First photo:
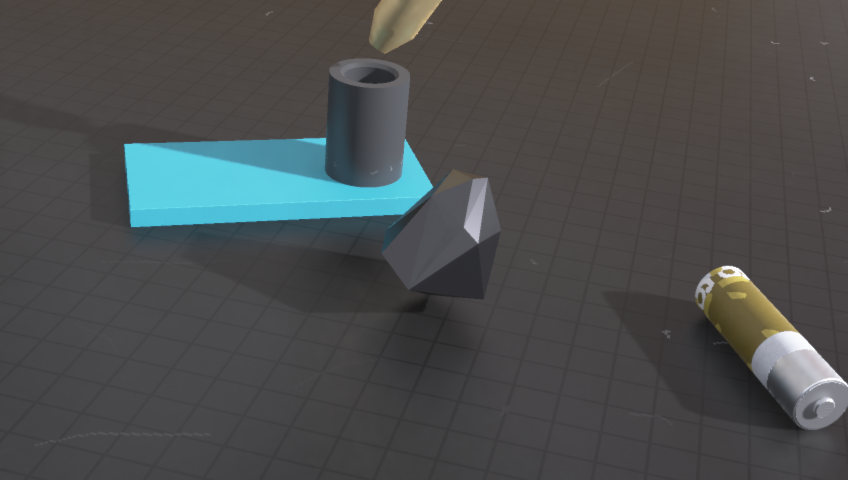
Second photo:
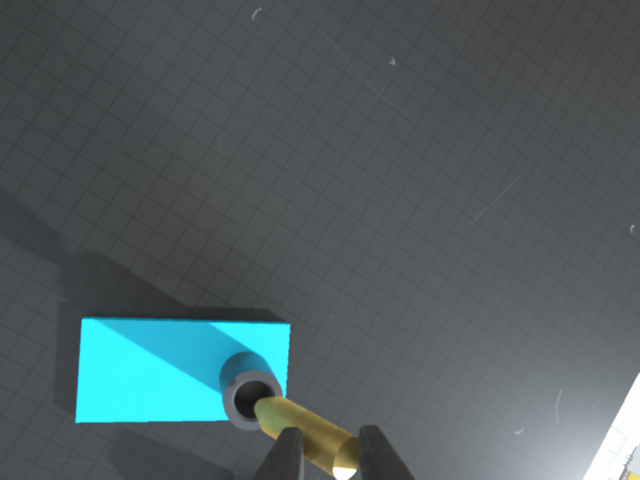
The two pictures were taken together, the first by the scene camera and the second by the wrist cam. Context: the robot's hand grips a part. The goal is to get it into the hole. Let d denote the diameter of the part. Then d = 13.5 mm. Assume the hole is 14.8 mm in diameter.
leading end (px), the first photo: x=377, y=46
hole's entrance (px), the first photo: x=369, y=72
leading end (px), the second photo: x=260, y=406
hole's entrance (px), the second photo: x=253, y=400
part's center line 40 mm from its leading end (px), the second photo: x=339, y=452
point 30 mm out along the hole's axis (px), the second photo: x=263, y=429
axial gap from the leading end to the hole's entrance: 8 mm
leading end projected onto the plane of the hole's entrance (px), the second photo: x=258, y=399
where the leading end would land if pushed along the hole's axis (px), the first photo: x=375, y=72
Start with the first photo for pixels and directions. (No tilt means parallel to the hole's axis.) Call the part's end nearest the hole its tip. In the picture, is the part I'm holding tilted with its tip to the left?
Yes
